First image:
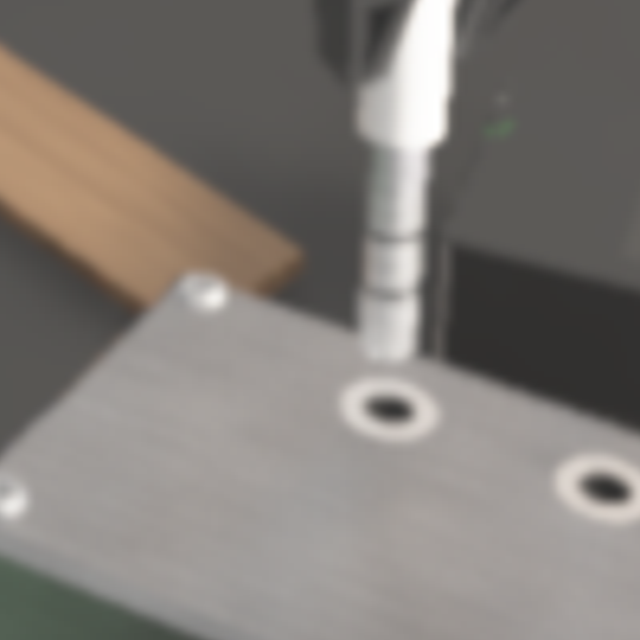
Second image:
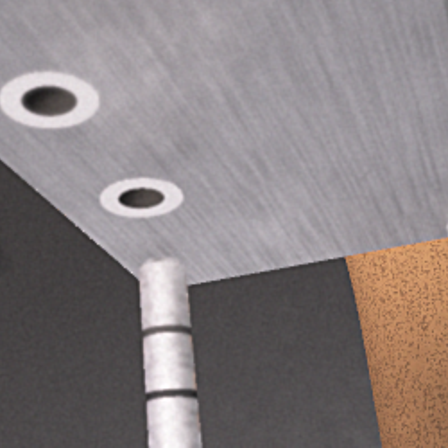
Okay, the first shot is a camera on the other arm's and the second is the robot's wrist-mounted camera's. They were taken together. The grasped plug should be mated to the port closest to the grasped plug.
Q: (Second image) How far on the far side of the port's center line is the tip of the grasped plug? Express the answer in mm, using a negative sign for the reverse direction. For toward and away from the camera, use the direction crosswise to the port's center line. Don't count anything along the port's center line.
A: 0
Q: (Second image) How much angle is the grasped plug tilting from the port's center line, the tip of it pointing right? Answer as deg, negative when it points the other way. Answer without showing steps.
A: -1
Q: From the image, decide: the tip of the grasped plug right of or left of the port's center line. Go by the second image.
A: right
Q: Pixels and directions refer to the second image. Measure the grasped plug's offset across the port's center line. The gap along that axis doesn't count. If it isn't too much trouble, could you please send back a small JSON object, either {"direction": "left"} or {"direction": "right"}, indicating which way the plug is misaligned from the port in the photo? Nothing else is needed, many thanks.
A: {"direction": "right"}
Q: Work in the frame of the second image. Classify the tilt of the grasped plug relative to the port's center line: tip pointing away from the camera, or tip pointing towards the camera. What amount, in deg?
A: 5° towards
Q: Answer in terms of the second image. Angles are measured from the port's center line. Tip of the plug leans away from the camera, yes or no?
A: No
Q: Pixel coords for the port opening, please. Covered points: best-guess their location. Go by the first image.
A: (389, 409)
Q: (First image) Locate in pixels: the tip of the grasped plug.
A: (385, 351)
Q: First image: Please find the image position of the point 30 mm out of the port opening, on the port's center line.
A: (423, 201)
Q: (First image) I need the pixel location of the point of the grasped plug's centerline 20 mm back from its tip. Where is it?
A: (395, 204)
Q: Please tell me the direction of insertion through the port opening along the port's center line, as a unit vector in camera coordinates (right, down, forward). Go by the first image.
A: [-0.12, 0.87, 0.47]
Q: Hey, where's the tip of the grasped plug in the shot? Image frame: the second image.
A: (161, 261)
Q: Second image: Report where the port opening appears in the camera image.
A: (141, 198)
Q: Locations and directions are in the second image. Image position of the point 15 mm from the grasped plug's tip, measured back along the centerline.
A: (170, 380)
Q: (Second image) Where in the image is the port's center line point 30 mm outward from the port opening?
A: (151, 424)
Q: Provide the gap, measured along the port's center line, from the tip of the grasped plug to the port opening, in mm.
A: 10
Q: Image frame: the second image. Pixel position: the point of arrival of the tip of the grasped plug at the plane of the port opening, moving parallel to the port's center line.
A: (157, 197)
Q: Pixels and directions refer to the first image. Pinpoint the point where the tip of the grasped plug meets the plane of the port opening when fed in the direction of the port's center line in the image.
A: (375, 415)
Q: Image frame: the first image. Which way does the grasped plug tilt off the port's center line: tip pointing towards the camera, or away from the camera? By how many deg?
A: 3° towards
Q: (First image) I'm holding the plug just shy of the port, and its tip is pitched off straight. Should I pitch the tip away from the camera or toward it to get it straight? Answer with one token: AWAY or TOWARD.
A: AWAY
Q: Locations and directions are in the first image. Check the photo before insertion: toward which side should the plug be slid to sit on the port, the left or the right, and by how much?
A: The right, 2 mm
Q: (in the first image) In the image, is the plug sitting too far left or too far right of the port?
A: Left
